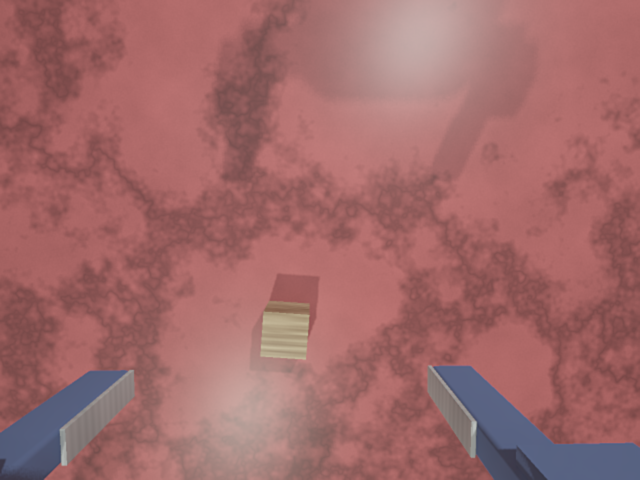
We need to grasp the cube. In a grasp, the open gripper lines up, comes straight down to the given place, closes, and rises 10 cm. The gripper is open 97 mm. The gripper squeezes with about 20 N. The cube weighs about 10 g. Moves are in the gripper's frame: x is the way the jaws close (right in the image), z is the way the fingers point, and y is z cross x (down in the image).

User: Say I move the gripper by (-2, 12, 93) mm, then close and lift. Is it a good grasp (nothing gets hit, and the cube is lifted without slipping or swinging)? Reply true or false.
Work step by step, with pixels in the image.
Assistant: Open fingertips: (211, 328) and (373, 326)
Their height above the table: 14 mm
Way in: clear.
The fingers overlap it by 12 mm from their tips.
Width at the pads: 25 mm
Once gripped, the pads press on it head-on.
Weight: about 10 g
Center of mass: (286, 328), 1 mm horizontally from the middle of where it's gripped
The pads can hold that.
Answer: true

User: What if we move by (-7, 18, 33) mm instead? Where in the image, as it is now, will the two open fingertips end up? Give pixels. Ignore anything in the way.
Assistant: (158, 388) and (385, 385)

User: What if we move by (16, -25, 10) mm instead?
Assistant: (192, 300) and (463, 298)
